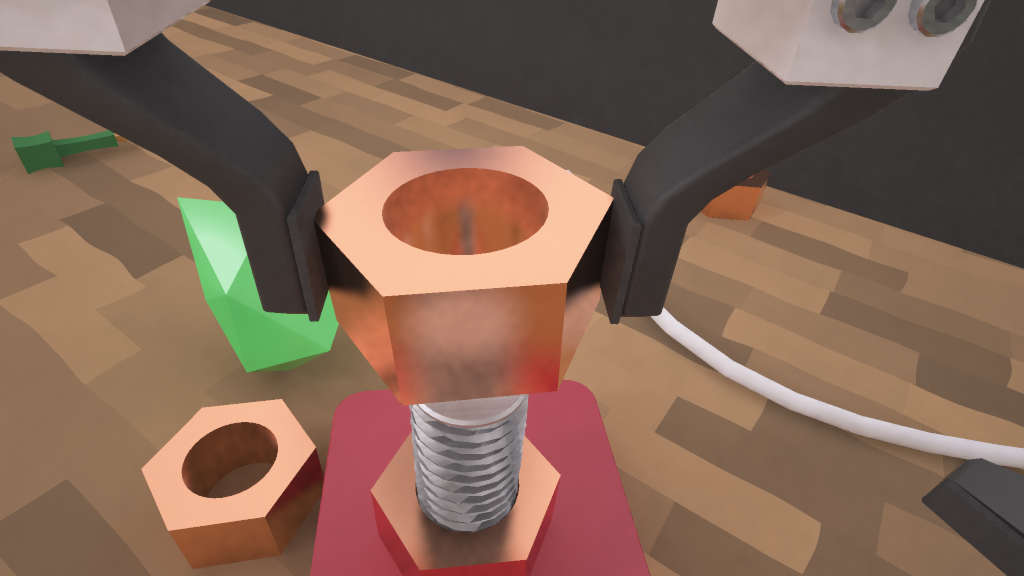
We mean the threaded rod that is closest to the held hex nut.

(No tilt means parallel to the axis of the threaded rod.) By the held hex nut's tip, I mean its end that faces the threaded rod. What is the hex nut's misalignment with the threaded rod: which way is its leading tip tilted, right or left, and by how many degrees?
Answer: Right, 3 degrees

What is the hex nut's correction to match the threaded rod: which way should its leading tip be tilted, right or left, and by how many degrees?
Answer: Left, 3 degrees

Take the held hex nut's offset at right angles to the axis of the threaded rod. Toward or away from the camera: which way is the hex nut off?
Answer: Toward the camera

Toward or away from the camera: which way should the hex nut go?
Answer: Away from the camera

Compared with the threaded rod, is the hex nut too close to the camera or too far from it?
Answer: Too close
